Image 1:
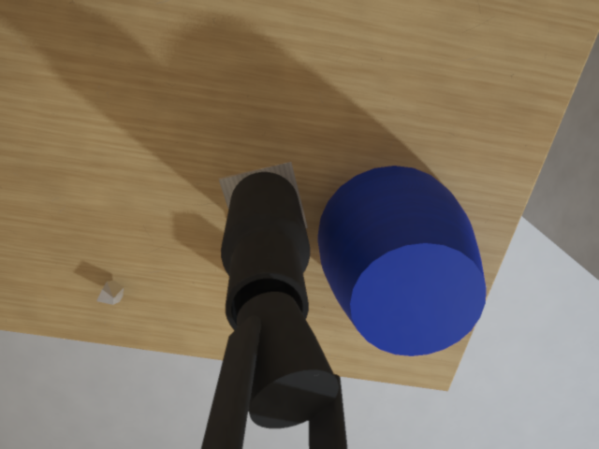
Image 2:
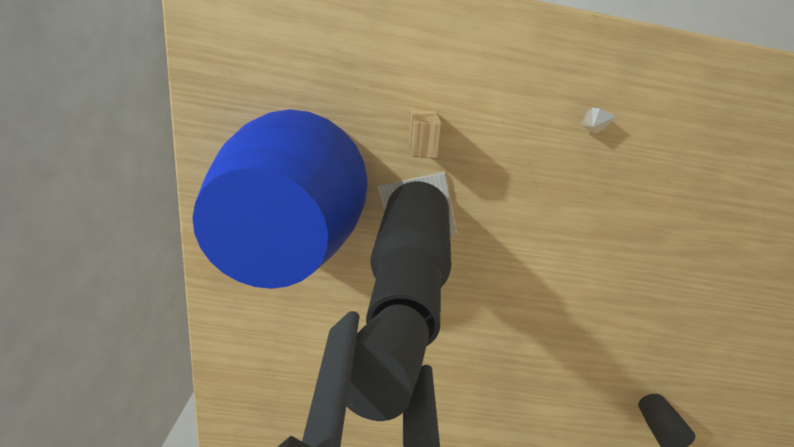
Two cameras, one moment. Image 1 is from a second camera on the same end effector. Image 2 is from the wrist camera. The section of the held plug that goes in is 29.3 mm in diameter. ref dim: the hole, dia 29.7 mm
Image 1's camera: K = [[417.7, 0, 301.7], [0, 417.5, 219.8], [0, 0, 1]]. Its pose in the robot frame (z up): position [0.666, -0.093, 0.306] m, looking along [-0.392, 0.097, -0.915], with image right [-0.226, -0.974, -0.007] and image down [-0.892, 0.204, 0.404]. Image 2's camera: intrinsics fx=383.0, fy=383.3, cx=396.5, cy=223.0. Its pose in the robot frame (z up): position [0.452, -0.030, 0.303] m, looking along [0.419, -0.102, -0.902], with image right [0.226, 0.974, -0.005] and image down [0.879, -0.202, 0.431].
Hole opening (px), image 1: [267, 309]
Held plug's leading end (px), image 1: [267, 314]
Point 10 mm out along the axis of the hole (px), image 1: [267, 324]
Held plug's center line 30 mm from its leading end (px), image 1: [287, 377]
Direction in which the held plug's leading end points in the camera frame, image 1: [-0.30, -0.55, 0.78]
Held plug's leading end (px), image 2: [401, 330]
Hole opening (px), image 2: [402, 324]
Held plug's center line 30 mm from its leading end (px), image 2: [378, 368]
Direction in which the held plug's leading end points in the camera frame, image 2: [0.31, -0.23, 0.92]
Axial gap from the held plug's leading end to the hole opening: 3.9 mm
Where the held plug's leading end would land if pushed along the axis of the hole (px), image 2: [402, 324]
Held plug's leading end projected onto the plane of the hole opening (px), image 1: [267, 309]

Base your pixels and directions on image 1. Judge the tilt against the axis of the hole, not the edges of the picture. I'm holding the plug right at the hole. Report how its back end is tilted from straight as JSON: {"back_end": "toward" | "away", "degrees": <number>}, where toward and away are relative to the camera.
{"back_end": "away", "degrees": 12}

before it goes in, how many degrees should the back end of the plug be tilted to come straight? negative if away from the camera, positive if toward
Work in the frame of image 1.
+12°

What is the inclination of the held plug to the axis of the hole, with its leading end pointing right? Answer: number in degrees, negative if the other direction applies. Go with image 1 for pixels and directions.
-12
